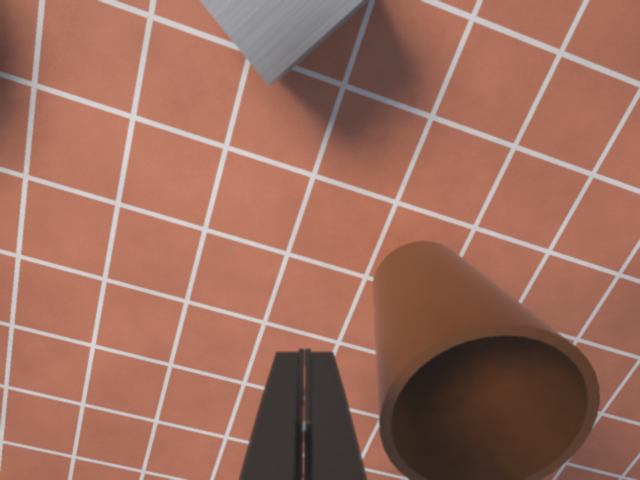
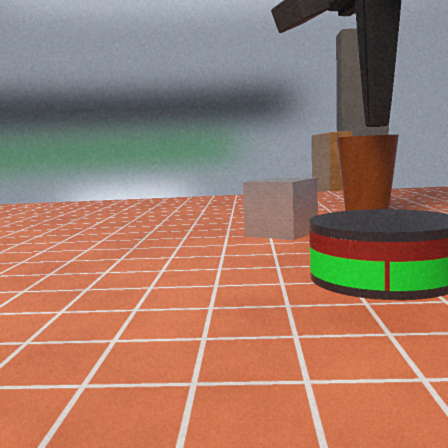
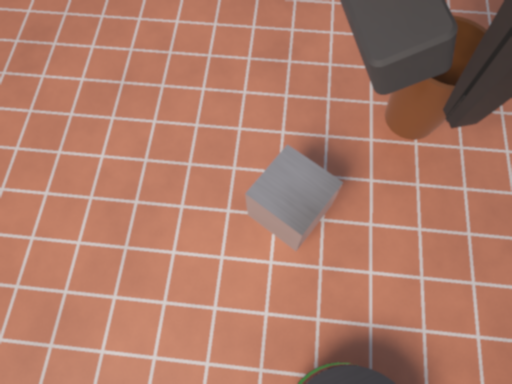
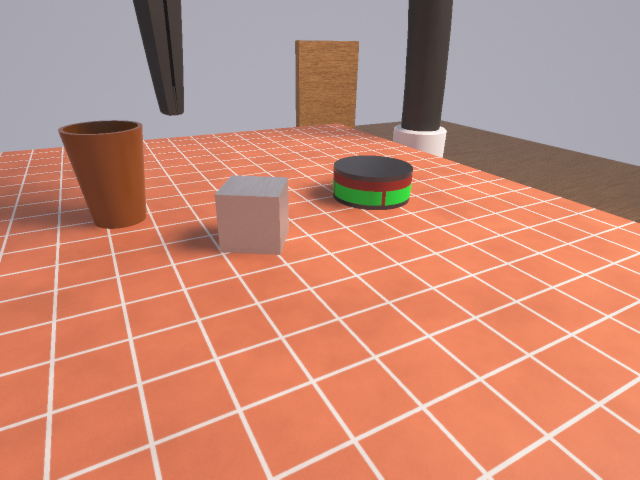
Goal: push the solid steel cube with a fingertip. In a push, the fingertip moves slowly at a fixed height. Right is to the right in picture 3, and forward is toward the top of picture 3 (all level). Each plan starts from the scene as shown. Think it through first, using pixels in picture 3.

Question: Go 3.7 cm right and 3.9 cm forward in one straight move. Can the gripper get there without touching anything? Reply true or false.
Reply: Path of the gripper's tip: (458, 118) to (504, 66)
Height above the table: 9.4 cm to 9.4 cm
Nothing is in the way.
Answer: true

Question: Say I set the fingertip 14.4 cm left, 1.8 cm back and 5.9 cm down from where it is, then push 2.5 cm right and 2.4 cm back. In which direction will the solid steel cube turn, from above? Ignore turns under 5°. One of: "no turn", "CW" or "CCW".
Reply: Center of mass: (291, 199)
Path: (232, 181) to (266, 212)
Looking along the push, its line passes 2.3 cm right of the center of mass.
Pushing on the right turns it counterclockwise.
Answer: CCW

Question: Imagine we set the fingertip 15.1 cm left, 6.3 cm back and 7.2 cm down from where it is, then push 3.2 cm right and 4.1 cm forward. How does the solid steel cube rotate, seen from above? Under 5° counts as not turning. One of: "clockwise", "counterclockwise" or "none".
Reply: Center of mass: (291, 199)
Path: (223, 245) to (266, 193)
Looking along the push, its line passes 1.9 cm left of the center of mass.
Pushing on the left turns it clockwise.
Answer: clockwise
